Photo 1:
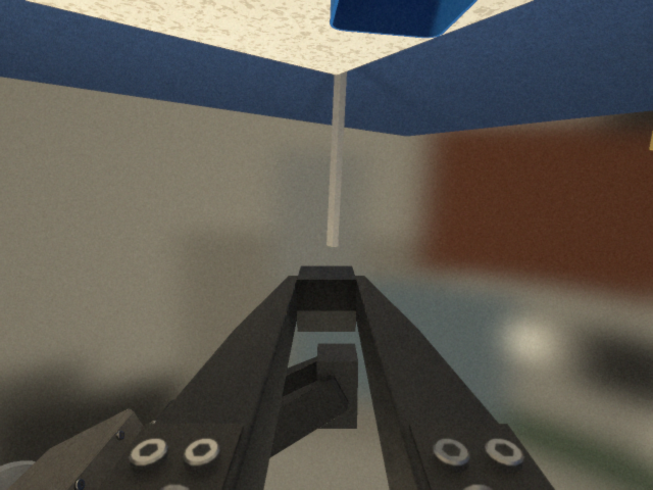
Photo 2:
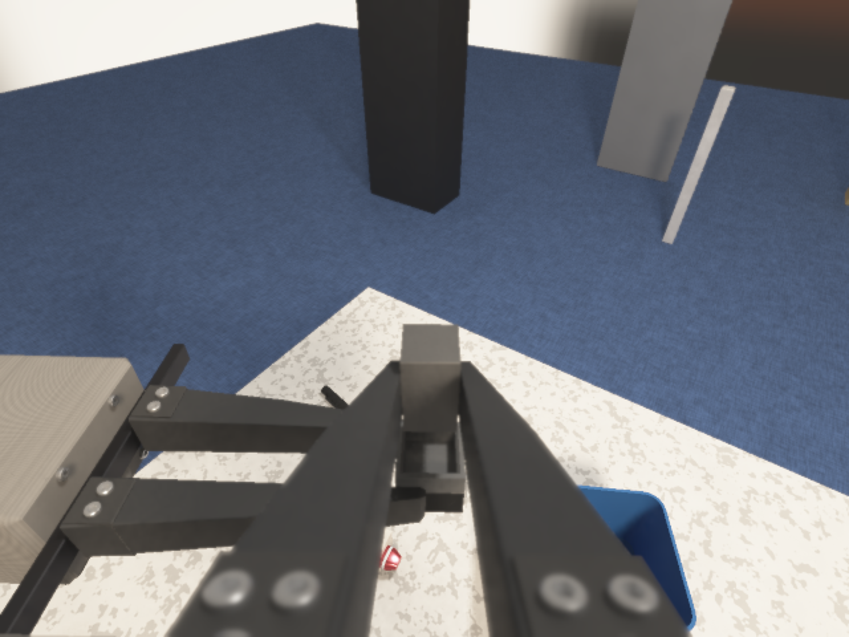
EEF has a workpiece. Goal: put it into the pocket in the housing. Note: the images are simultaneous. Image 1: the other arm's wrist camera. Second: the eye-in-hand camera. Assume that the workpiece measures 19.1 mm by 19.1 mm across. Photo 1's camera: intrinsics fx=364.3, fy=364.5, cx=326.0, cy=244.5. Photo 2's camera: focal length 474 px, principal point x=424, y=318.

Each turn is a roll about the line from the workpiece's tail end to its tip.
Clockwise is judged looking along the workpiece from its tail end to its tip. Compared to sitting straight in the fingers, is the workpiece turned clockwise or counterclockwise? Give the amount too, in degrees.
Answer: 0 degrees
